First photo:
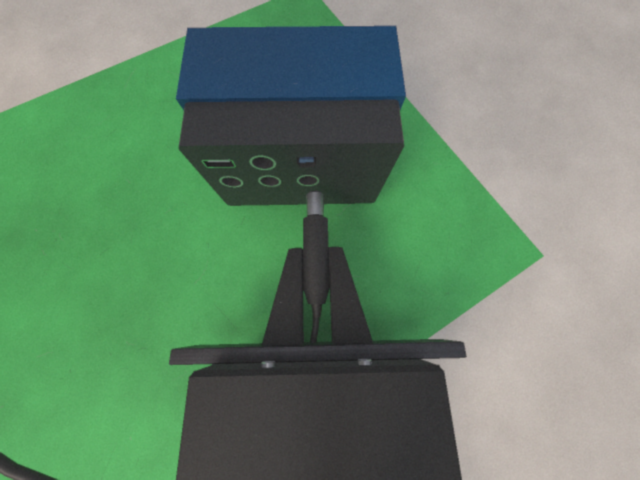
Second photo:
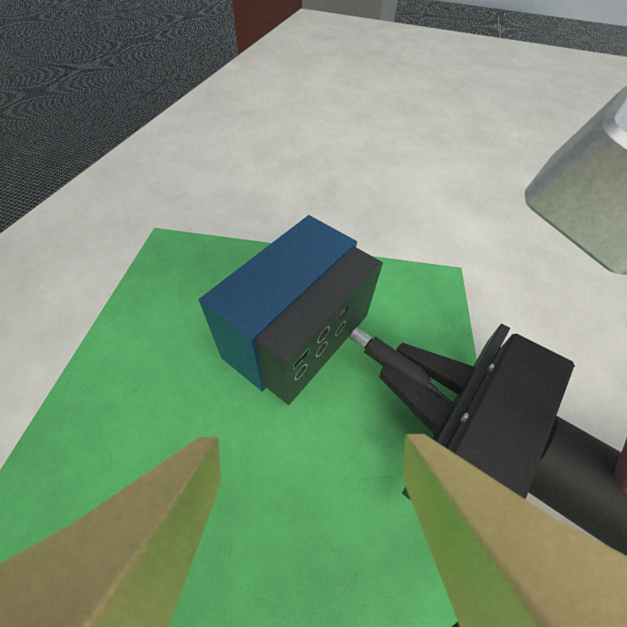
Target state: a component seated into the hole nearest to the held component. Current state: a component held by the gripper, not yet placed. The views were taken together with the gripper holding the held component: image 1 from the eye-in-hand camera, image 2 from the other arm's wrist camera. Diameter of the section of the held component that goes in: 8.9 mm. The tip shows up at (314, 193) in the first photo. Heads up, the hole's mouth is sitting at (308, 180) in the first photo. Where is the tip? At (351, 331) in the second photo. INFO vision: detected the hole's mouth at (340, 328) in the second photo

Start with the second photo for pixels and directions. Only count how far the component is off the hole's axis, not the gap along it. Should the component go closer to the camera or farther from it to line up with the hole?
Closer
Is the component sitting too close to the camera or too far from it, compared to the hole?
Too far
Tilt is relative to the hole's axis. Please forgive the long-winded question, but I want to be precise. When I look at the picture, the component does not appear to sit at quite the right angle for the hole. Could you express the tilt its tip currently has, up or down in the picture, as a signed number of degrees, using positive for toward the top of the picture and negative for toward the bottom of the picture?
+2°
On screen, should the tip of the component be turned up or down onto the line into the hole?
down
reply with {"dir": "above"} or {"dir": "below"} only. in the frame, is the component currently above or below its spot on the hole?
{"dir": "above"}
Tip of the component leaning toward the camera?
Yes
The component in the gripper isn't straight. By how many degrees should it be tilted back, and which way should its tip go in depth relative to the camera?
3°, tip away from the camera
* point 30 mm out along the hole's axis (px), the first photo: (308, 236)
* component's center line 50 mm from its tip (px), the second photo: (420, 380)
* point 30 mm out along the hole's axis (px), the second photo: (380, 355)
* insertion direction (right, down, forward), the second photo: [-0.78, -0.53, 0.33]
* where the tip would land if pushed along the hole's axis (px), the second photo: (343, 326)
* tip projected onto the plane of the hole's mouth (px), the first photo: (314, 181)
